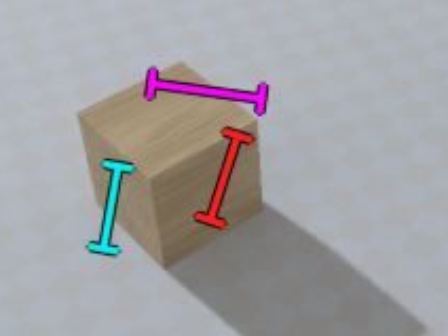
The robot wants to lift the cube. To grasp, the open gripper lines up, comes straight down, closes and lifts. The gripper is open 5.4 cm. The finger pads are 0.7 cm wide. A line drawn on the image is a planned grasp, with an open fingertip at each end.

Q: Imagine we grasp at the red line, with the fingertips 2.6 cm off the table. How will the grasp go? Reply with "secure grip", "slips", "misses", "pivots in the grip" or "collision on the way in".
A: slips
